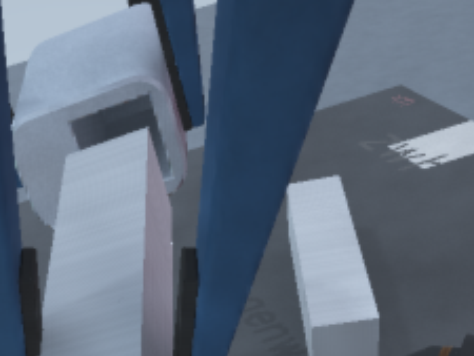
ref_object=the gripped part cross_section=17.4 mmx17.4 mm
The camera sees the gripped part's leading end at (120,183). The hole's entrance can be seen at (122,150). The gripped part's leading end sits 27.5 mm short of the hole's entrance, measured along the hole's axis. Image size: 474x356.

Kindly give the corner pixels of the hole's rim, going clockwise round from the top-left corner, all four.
(69,123), (149,94), (172,177), (97,201)

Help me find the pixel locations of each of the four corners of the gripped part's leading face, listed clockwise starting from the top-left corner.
(66,155), (148,126), (172,209), (94,234)

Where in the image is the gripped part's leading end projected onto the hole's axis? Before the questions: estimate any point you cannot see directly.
(117,209)

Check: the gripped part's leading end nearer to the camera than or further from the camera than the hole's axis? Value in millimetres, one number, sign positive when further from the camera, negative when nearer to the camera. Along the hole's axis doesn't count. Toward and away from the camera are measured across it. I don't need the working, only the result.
-5.6

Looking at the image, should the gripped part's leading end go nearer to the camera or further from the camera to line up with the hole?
Further

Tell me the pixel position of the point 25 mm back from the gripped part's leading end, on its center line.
(115,245)

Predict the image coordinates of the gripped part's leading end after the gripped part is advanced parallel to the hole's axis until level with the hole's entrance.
(124,125)
